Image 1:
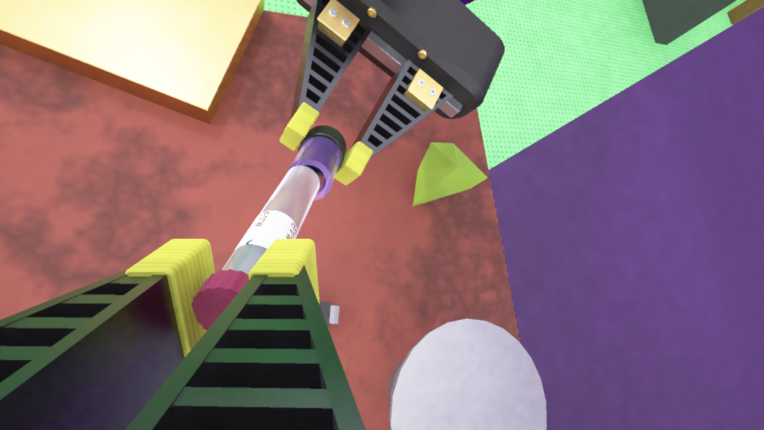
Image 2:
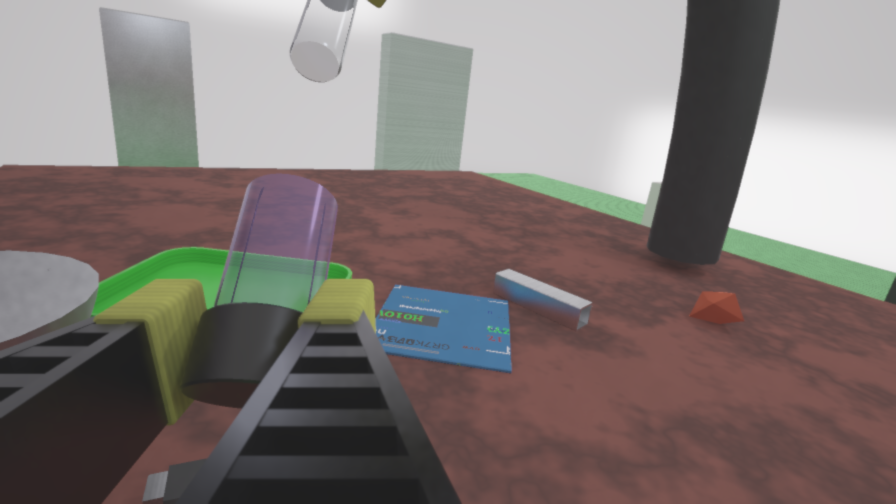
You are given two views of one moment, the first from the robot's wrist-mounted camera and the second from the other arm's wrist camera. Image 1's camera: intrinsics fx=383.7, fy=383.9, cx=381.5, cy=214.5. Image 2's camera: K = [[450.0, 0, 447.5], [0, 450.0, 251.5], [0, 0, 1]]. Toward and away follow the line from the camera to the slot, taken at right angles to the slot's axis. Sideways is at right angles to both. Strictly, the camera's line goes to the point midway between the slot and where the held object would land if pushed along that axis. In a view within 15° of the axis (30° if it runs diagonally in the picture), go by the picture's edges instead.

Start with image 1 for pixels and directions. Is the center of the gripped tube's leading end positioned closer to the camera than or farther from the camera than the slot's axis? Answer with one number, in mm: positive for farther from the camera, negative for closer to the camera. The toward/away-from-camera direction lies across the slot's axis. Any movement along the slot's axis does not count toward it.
-14
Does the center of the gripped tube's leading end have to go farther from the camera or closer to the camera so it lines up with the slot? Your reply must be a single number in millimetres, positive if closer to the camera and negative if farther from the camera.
-14
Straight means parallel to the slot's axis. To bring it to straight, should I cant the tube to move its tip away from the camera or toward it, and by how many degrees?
Tip away from the camera, 2°
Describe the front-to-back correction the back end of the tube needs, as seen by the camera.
Leaning toward the camera
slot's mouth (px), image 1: [309, 180]
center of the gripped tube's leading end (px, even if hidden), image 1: [303, 180]
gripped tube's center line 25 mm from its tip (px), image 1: [282, 218]
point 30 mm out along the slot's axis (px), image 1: [293, 215]
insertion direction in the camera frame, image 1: [0.03, -0.50, 0.86]
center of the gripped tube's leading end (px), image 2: [315, 62]
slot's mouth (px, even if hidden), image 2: [293, 202]
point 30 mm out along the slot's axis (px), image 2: [313, 106]
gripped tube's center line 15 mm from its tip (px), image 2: [326, 24]
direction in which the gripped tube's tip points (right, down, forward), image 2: [-0.03, 0.85, -0.53]
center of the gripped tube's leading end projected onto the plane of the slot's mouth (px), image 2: [293, 159]
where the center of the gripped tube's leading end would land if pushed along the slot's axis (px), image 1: [318, 150]
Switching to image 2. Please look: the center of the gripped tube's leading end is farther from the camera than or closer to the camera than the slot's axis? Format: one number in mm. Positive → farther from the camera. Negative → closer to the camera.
-14
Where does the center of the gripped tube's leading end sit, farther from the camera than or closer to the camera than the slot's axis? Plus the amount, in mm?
14 mm closer
